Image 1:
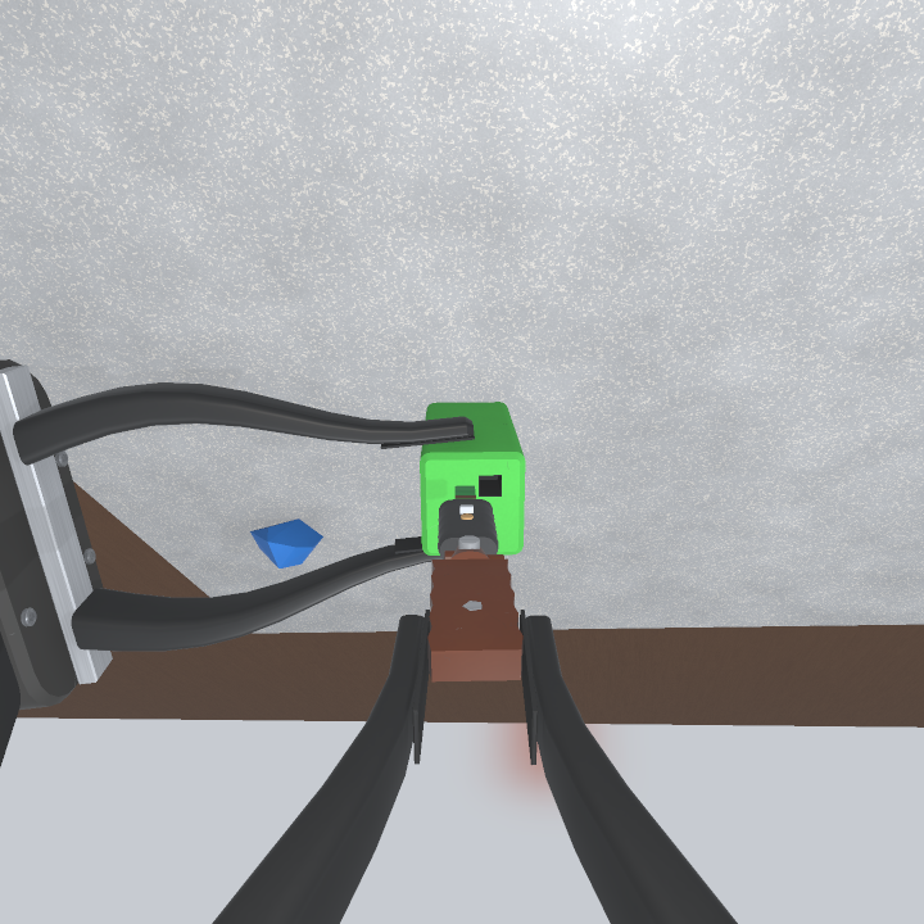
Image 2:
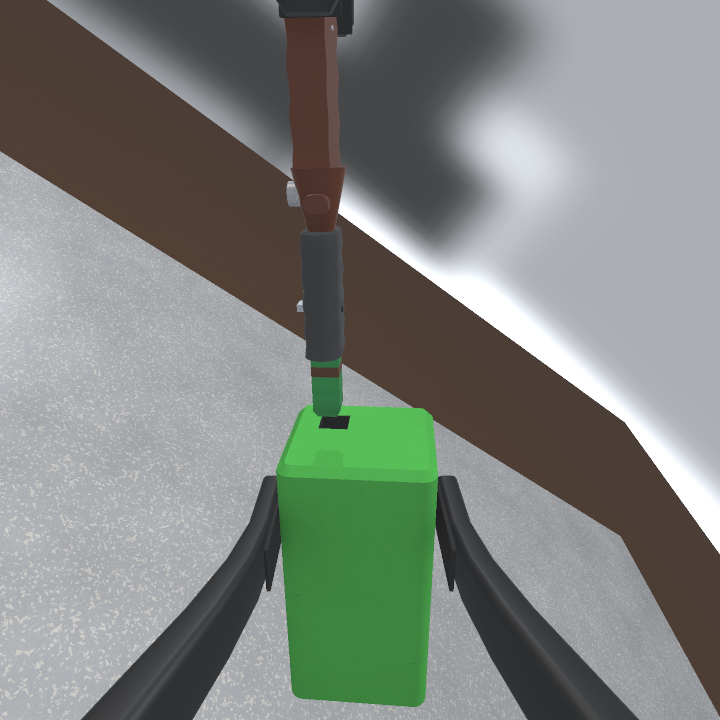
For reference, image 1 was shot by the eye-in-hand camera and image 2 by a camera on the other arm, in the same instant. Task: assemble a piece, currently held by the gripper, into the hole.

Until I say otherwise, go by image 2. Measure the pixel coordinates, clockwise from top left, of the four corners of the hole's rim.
[322, 415], [349, 415], [347, 429], [318, 428]
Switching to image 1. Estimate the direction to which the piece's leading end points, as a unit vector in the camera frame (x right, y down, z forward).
[-0.02, -0.30, 0.95]
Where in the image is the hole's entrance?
[490, 486]
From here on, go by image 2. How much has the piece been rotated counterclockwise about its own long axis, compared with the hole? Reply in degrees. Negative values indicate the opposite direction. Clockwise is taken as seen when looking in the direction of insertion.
0
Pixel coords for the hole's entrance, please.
[334, 421]
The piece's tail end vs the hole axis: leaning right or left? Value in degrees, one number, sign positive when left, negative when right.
1
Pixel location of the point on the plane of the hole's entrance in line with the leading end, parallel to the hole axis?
[329, 438]
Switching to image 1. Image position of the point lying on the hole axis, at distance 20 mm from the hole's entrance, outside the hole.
[494, 513]
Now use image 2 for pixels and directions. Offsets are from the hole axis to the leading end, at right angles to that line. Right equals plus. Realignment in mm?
1 mm
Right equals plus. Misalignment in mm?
-1 mm
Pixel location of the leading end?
[328, 412]
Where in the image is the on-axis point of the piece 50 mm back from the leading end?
[317, 151]
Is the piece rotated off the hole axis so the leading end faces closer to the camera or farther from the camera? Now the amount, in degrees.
0 degrees
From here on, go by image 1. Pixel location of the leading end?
[464, 493]
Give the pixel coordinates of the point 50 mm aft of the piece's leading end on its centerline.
[470, 578]
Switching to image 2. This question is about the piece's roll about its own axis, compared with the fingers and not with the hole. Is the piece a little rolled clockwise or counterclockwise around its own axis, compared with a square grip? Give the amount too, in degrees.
0 degrees
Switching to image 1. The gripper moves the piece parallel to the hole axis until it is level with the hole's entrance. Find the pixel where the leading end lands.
[464, 485]
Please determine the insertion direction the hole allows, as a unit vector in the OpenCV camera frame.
[-0.02, -0.31, 0.95]
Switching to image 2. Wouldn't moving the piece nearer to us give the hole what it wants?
No
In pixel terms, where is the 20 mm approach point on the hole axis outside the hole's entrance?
[332, 336]
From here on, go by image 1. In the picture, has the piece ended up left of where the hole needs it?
Yes
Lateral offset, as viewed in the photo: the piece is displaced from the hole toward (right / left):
Left
